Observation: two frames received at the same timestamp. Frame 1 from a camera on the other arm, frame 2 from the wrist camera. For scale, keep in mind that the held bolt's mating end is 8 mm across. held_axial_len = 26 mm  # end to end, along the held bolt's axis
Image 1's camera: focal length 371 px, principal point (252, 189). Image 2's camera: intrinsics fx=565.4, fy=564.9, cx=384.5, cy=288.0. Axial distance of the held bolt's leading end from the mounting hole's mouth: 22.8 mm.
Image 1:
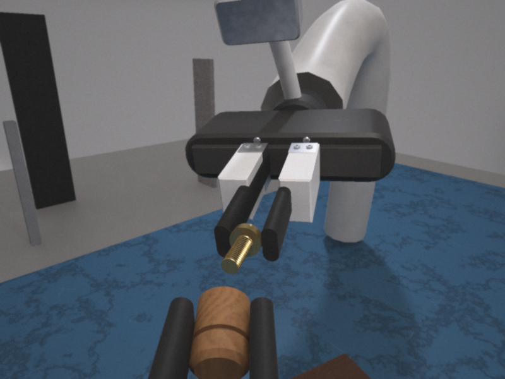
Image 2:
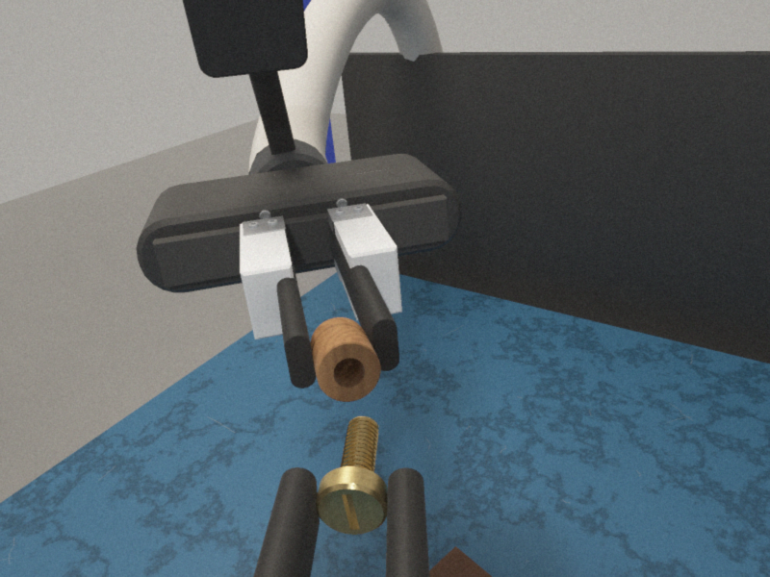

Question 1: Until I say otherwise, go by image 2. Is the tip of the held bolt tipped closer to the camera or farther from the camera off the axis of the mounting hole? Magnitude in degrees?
Closer, 8.4 deg
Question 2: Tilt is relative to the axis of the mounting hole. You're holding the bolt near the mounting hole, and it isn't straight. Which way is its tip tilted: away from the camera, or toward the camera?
toward
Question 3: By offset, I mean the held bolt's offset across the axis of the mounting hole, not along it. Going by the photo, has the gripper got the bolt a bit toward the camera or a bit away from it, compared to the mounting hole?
A bit away from the camera, 5 mm.
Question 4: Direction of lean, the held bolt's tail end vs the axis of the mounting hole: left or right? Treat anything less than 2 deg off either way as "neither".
Left
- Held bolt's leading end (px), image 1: (229, 266)
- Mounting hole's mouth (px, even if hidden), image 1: (224, 303)
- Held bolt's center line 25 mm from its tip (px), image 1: (247, 237)
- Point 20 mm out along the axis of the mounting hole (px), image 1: (227, 262)
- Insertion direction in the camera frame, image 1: [0.00, 0.55, -0.83]
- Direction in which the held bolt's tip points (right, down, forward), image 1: [-0.29, 0.36, -0.89]
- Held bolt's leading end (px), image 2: (363, 427)
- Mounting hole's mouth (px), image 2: (349, 372)
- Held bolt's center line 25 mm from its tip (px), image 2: (351, 509)
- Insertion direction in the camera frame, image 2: [-0.20, -0.25, 0.95]
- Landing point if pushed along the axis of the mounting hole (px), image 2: (349, 388)
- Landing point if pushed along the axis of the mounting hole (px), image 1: (226, 312)
